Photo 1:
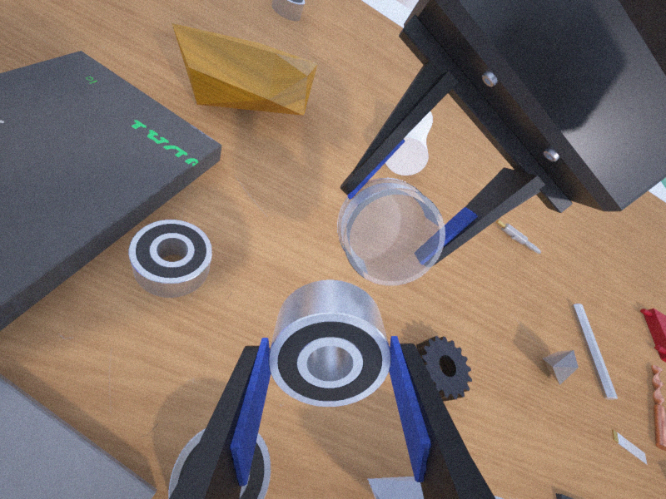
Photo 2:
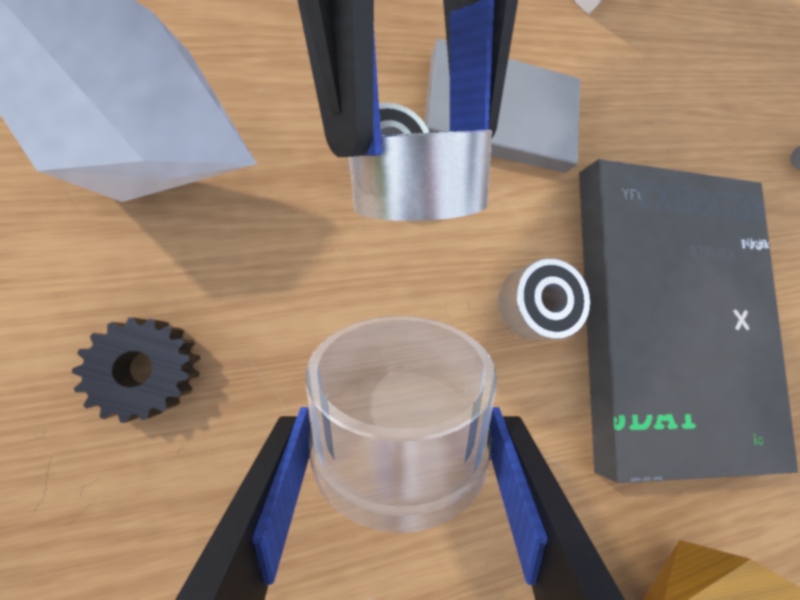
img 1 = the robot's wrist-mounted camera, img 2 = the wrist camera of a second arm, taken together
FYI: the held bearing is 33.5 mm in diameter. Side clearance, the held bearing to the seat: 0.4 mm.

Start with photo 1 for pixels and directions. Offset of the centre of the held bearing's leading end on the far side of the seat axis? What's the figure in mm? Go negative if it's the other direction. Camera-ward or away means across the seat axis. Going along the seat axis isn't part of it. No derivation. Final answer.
+12.8
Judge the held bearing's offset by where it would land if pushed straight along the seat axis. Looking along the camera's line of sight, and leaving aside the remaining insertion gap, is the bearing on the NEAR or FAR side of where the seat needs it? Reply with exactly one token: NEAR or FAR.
FAR
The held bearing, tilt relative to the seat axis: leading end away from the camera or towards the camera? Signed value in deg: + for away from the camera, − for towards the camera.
-4.8
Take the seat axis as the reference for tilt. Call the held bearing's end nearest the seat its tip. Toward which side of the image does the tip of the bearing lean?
Right
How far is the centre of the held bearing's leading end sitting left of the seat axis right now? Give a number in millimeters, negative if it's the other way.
+30.2
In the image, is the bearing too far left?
Yes
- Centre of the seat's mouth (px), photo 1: [394, 239]
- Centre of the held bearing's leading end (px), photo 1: [329, 325]
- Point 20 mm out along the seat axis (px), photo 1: [408, 258]
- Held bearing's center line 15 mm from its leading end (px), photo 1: [330, 359]
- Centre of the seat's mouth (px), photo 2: [401, 363]
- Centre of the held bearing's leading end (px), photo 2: [420, 205]
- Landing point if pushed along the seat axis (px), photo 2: [416, 291]
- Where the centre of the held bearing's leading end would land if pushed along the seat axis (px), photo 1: [328, 290]
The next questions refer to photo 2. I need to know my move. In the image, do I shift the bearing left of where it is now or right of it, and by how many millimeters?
Left of it, 3.2 mm
